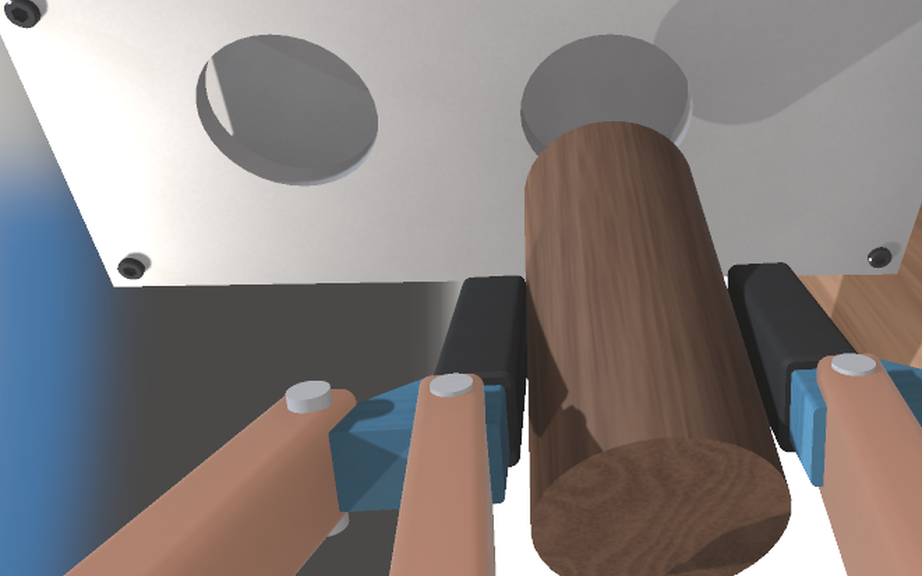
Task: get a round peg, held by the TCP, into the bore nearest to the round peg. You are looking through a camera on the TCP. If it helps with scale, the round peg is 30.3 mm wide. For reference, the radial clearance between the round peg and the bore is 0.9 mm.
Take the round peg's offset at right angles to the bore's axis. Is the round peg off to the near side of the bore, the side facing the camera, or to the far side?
far

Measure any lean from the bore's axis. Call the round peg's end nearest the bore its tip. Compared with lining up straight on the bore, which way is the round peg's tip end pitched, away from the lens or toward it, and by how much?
Away from the lens, 3°

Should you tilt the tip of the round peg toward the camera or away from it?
toward

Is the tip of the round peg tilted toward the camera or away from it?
away

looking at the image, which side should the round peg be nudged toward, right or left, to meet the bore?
right

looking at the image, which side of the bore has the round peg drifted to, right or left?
left

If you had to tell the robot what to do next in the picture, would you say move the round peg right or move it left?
I'd say move it right.

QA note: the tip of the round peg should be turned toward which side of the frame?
Right
